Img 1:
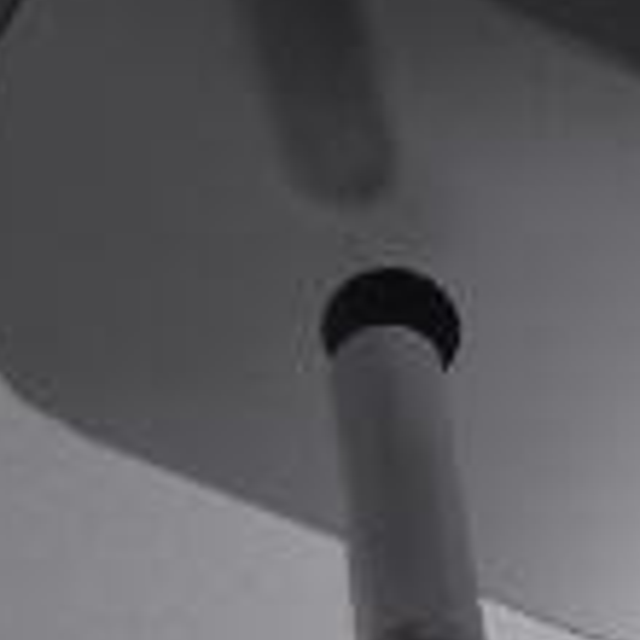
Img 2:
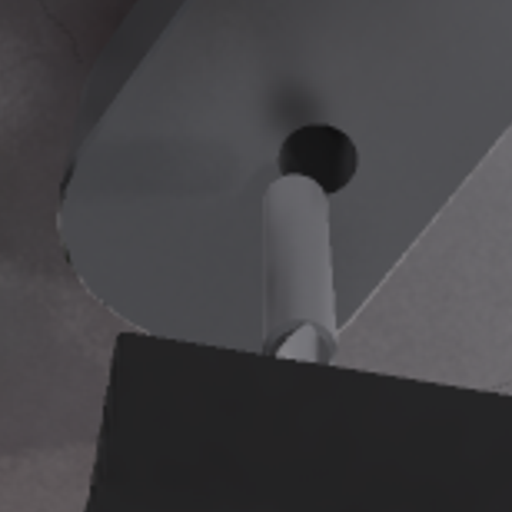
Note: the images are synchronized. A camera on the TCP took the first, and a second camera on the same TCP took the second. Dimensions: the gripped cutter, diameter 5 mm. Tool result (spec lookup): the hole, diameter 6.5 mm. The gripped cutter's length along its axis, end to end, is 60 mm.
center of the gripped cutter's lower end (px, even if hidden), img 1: [385, 371]
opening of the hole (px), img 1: [391, 331]
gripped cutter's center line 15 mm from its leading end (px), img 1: [406, 534]
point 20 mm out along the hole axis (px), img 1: [378, 537]
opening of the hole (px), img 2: [317, 160]
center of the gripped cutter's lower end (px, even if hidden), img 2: [294, 202]
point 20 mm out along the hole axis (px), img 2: [319, 280]
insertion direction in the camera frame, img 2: [-0.01, -0.49, 0.87]
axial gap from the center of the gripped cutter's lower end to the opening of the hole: 8 mm
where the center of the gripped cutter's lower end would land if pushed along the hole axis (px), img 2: [294, 156]
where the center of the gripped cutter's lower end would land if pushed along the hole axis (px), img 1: [390, 293]
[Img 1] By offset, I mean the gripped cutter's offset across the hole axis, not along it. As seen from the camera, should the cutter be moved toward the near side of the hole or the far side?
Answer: far
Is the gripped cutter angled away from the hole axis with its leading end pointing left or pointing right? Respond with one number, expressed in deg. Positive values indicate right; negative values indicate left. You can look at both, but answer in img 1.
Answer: -5
